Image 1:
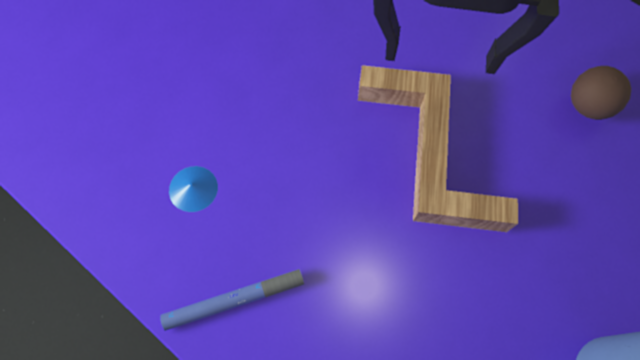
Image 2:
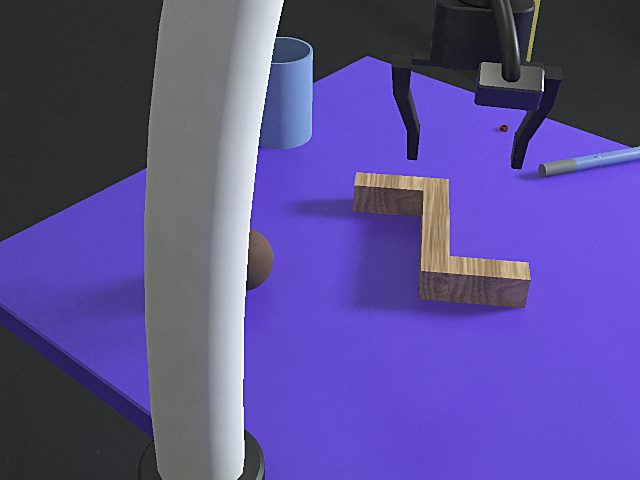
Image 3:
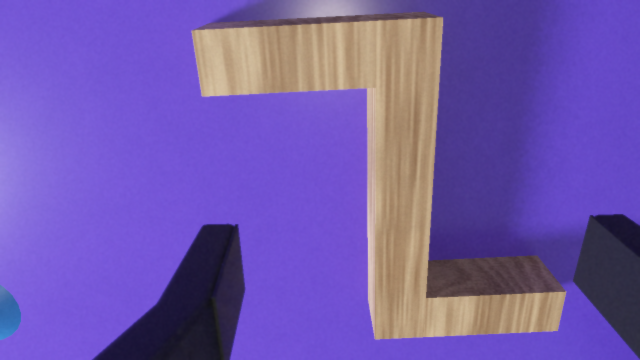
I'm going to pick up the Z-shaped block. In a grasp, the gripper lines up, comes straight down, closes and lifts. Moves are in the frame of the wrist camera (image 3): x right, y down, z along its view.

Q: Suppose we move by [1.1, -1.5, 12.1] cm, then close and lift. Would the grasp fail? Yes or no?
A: No

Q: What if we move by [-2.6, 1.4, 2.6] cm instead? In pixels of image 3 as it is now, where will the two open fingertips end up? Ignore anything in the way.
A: [170, 287] and [441, 280]

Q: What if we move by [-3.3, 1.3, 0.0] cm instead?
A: [104, 310] and [442, 302]

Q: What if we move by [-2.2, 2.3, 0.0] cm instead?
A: [150, 355] and [488, 347]
